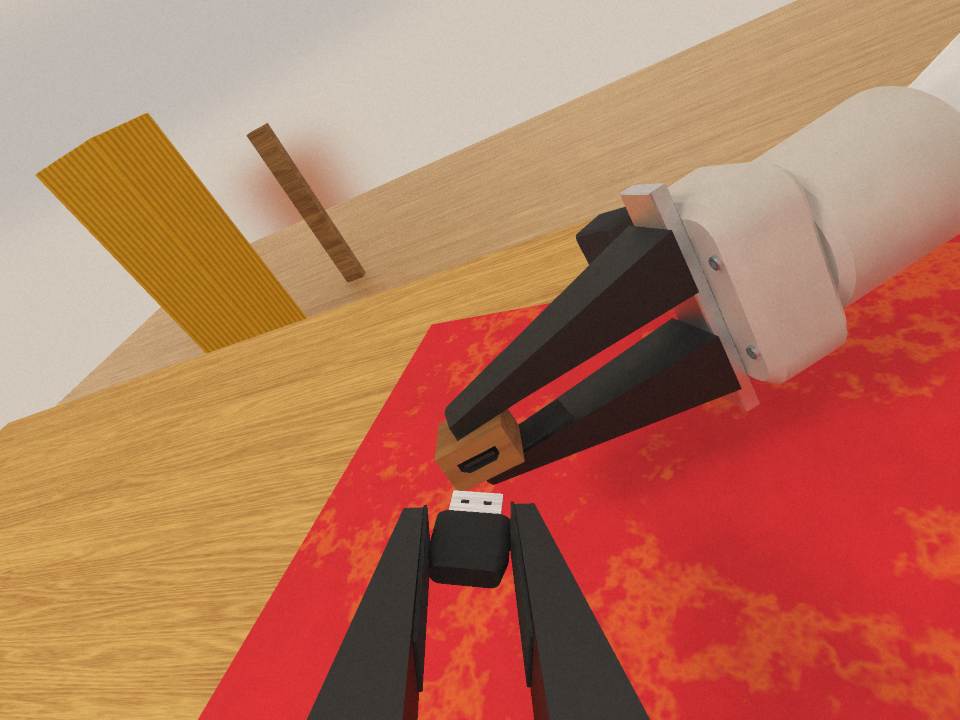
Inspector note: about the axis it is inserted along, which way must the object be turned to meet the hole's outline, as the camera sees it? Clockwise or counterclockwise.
counterclockwise
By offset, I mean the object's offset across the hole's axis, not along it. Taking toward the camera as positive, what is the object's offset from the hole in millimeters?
4.0 mm
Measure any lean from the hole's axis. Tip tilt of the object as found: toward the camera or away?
As found, the tip is tilted 4.7° toward the camera.
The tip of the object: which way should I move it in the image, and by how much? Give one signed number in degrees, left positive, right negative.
8.0°
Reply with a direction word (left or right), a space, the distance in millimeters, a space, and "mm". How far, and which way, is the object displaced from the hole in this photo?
left 0.6 mm
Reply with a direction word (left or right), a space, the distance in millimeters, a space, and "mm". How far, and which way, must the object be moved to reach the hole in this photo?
right 0.6 mm
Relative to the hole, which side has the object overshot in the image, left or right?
Left
